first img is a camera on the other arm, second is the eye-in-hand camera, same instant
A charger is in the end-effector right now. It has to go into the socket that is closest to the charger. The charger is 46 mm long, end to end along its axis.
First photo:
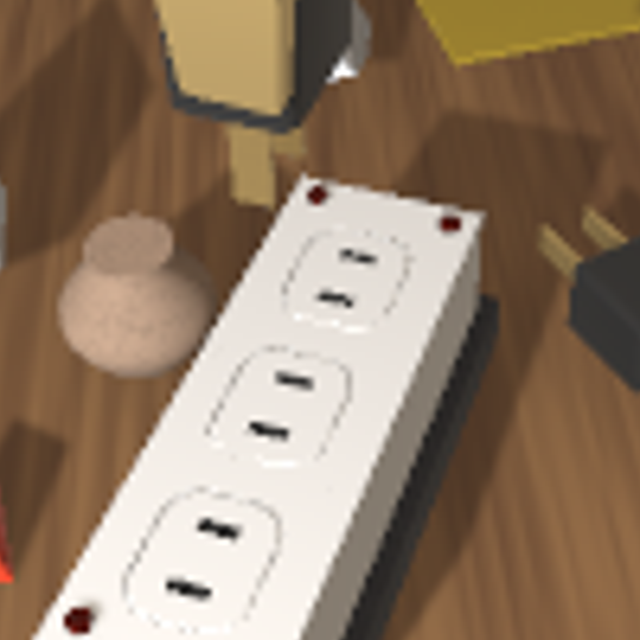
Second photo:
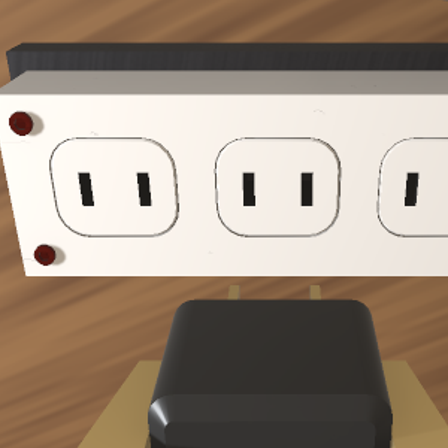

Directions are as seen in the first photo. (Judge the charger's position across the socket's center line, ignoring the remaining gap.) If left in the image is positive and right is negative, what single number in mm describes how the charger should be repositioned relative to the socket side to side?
+1.1 mm

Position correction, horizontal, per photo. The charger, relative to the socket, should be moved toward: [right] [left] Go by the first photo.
Left
